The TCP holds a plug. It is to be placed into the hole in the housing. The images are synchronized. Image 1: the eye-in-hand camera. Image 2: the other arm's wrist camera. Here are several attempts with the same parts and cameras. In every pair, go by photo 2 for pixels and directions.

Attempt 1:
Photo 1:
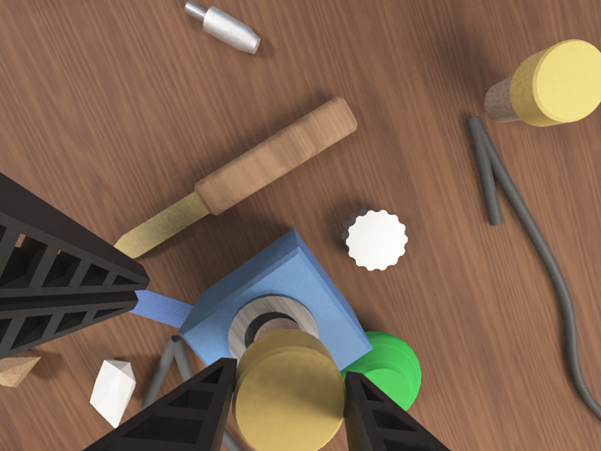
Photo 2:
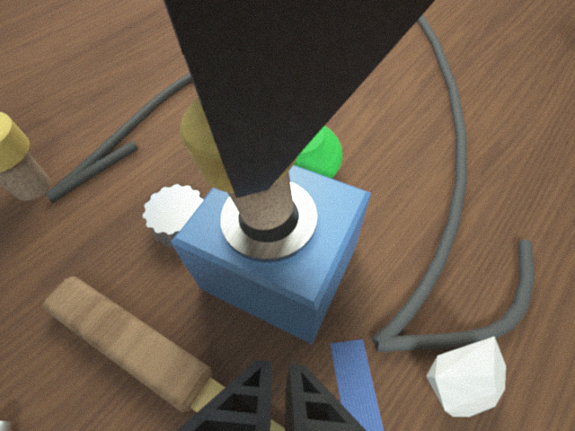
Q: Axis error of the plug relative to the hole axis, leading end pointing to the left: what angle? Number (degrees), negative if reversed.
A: -7

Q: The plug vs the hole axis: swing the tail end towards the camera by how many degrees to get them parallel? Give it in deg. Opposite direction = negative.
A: 1
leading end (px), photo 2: (266, 206)
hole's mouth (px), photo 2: (268, 215)

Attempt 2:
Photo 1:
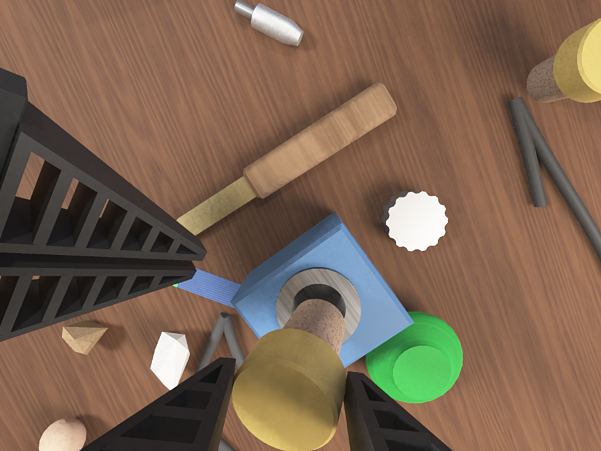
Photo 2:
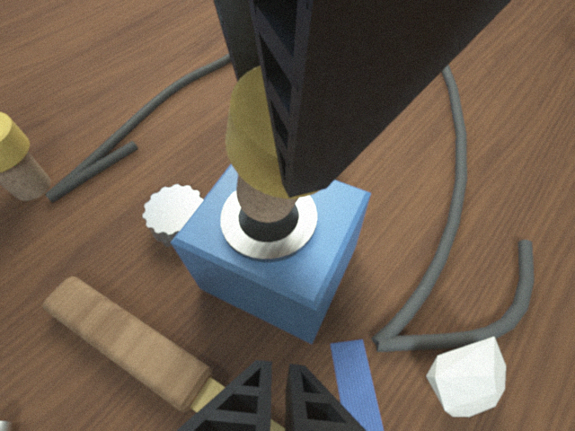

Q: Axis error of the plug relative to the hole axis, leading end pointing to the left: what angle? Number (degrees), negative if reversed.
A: 13

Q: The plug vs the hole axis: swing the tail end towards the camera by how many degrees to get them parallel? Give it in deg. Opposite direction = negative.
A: -11
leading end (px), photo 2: (265, 194)
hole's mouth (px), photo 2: (268, 215)

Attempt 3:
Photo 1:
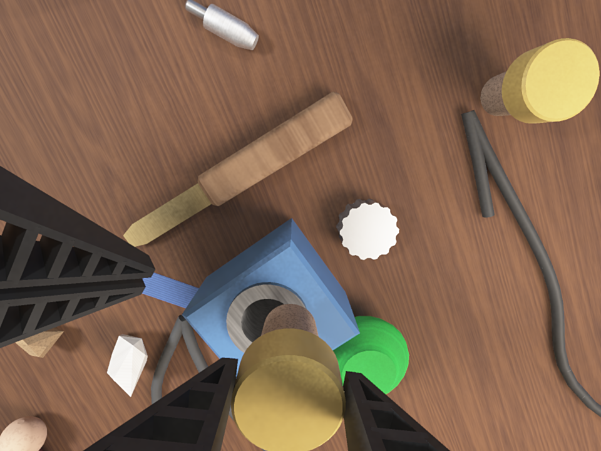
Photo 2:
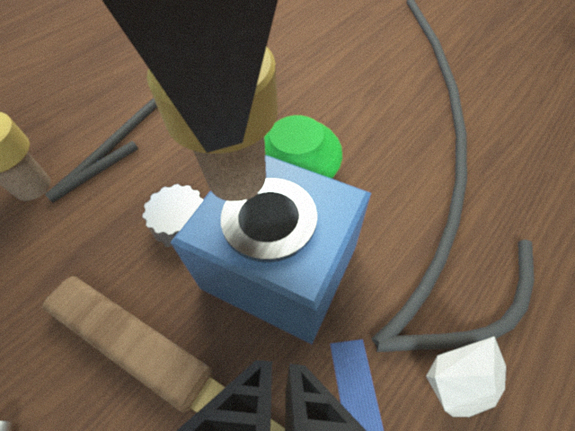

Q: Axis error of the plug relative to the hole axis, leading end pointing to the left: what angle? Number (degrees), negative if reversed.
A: 0

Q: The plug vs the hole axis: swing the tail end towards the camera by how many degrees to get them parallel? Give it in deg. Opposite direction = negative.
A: 0
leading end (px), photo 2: (237, 178)
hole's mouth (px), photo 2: (268, 215)

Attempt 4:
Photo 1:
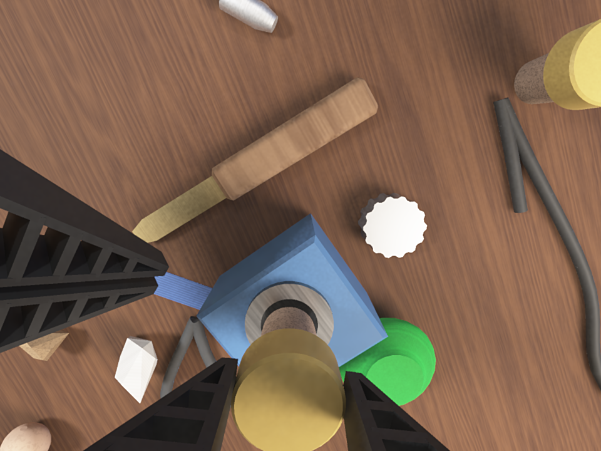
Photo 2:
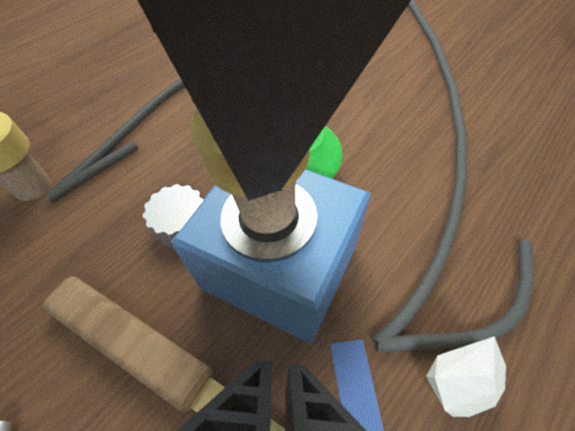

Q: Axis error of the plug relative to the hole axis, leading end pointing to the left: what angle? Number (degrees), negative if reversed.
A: -3
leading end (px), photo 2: (268, 209)
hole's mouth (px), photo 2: (268, 215)

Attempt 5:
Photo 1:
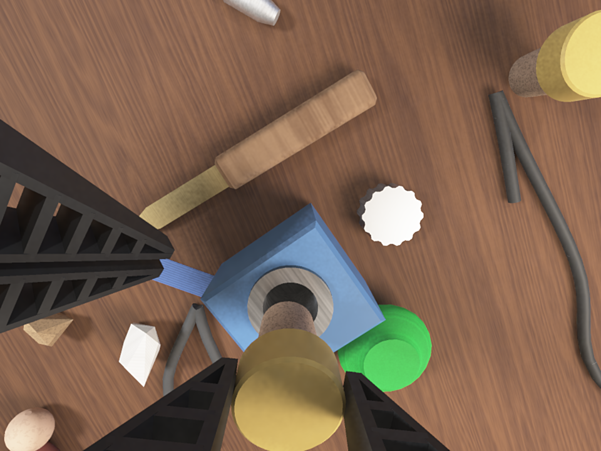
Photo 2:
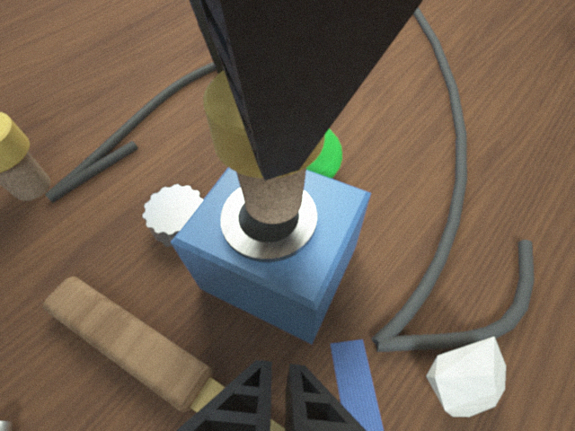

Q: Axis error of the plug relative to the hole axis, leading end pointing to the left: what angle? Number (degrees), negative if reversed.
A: 1

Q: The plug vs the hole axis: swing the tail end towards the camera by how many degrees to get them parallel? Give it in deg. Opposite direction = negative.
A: 2
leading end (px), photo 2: (273, 199)
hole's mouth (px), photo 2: (268, 215)

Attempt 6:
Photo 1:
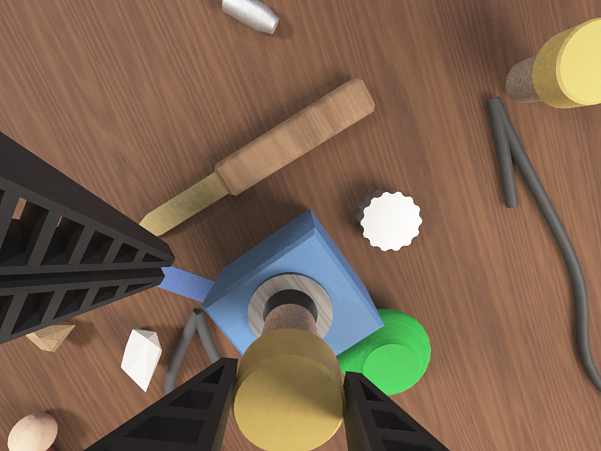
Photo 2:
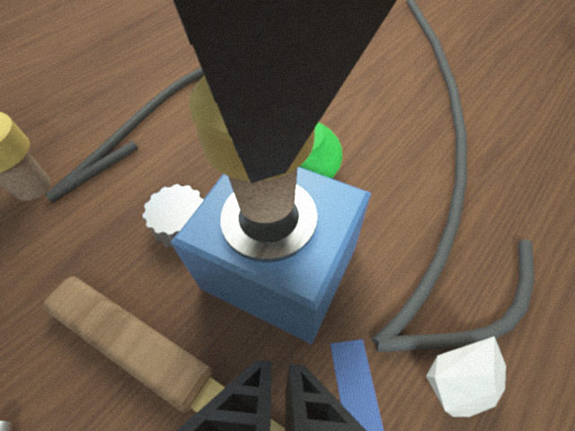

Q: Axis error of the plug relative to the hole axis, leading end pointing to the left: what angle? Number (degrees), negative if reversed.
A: 0

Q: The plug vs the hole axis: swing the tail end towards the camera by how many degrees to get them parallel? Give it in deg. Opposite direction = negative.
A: 0
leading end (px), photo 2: (266, 198)
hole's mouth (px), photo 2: (268, 215)
